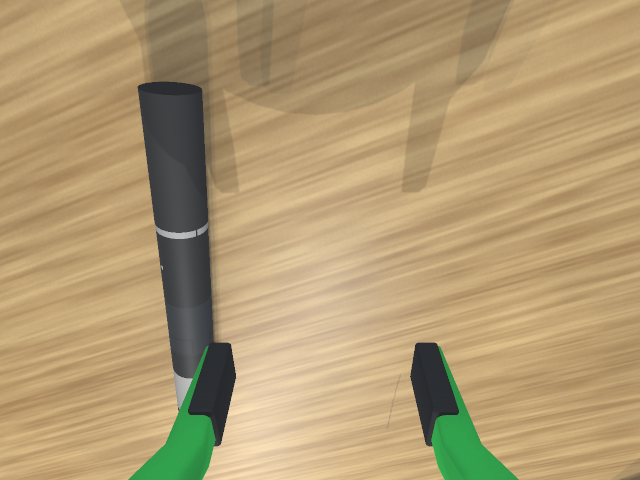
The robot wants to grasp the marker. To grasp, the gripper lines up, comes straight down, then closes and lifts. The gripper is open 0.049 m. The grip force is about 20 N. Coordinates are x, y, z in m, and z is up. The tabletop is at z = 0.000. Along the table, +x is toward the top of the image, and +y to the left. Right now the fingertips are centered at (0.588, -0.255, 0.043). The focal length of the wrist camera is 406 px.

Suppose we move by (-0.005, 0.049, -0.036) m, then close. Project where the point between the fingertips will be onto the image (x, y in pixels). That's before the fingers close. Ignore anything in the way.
(185, 291)

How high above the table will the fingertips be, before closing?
0.006 m

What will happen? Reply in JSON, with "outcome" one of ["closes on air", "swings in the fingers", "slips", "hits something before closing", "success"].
{"outcome": "success"}

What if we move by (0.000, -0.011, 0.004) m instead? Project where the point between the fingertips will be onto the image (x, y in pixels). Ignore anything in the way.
(363, 372)

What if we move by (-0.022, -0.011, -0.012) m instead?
(354, 380)

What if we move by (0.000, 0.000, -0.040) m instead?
(322, 274)

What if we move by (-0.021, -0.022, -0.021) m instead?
(385, 355)

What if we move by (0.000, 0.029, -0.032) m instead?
(239, 287)

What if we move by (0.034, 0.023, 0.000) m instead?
(222, 257)

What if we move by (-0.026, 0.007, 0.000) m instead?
(299, 418)
